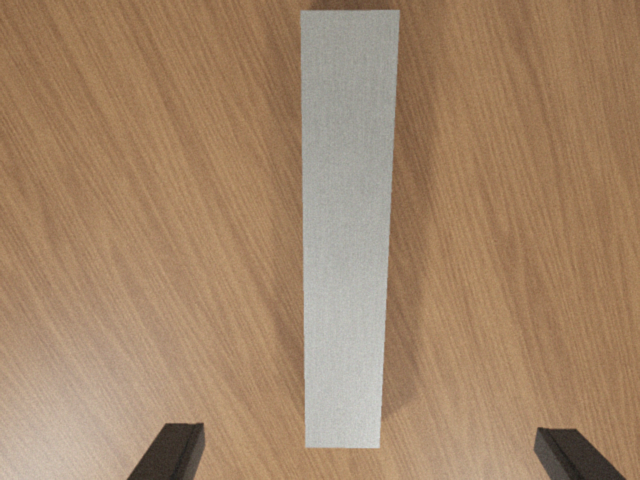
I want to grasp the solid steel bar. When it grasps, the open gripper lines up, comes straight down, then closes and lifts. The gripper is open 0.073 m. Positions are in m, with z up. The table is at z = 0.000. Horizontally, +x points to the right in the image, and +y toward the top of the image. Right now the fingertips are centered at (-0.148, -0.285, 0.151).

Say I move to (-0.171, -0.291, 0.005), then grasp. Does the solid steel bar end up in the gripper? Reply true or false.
false
